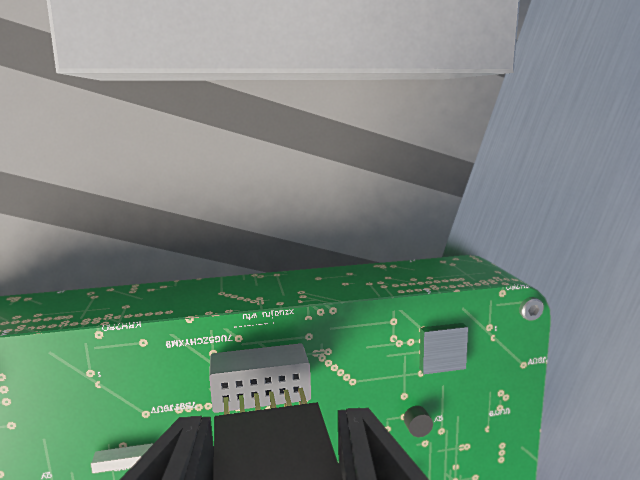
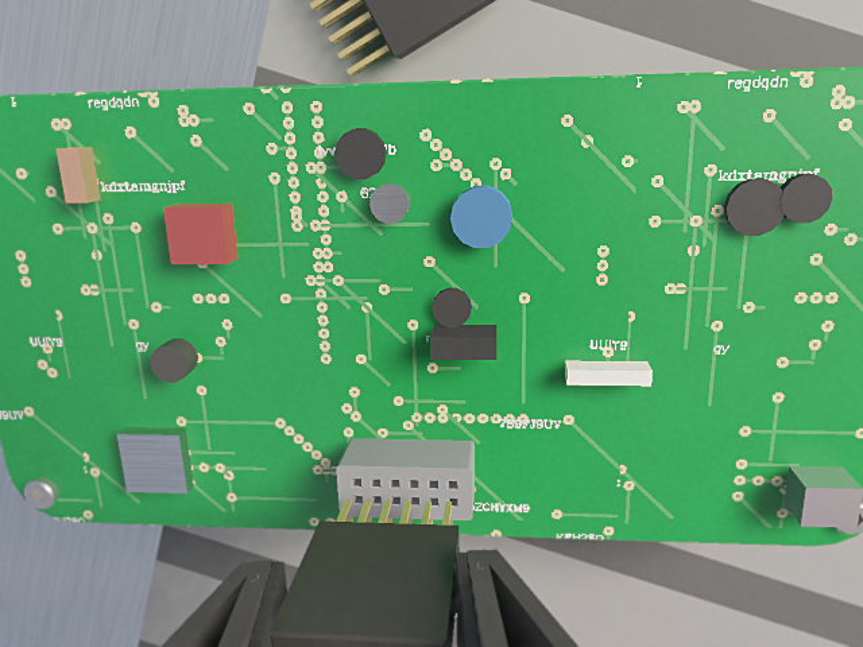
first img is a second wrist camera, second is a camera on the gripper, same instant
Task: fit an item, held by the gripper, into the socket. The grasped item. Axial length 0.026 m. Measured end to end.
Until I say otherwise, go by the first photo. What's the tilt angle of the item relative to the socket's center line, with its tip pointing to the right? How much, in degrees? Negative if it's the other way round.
0
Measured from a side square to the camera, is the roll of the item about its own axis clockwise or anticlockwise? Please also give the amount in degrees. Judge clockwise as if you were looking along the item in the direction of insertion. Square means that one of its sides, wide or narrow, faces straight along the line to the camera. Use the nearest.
Clockwise, 4 deg
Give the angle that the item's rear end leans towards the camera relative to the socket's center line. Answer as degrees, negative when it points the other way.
0
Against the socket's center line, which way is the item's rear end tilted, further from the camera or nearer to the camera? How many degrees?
0 deg
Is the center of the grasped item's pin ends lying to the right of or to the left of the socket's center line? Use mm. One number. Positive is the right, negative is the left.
0.1
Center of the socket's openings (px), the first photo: (261, 387)
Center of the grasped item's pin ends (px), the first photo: (264, 401)
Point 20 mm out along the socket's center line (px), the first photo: (272, 460)
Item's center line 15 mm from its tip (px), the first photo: (272, 457)
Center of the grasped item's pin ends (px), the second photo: (398, 511)
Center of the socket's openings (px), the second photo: (404, 493)
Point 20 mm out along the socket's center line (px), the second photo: (378, 592)
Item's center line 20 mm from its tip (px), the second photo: (369, 622)
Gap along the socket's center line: 4.5 mm
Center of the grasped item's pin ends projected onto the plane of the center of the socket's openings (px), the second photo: (403, 493)
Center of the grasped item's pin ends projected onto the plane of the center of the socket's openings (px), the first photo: (262, 387)
